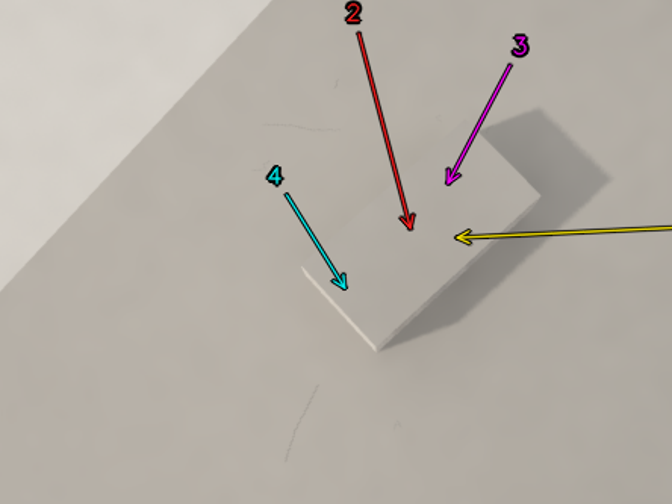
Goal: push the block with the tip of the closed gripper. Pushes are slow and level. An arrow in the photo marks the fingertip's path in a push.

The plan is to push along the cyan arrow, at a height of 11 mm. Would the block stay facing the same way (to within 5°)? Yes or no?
No
